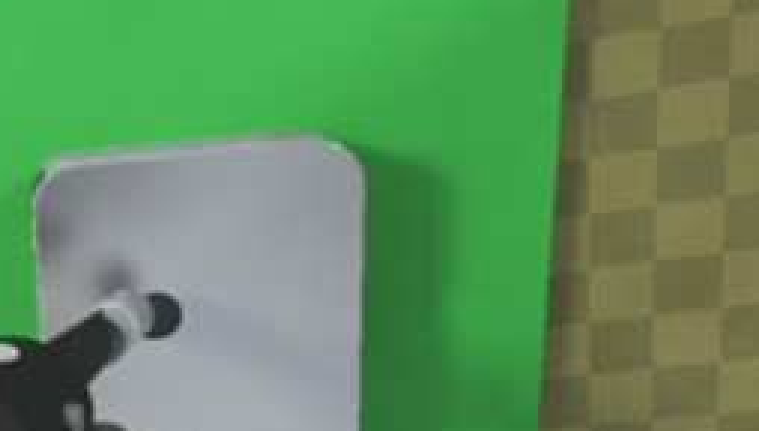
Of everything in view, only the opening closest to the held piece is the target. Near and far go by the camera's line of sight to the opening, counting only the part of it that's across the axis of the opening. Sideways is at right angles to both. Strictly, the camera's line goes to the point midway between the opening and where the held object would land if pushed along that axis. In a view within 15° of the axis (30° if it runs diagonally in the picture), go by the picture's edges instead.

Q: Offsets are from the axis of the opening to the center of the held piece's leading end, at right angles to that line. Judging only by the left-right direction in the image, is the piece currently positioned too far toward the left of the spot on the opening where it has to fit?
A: Yes

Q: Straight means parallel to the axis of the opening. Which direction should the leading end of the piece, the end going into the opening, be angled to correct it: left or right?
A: left

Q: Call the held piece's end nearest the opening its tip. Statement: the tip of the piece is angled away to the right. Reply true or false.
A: true

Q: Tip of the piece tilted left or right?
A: Right

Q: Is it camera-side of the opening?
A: Yes.

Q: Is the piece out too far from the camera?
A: No
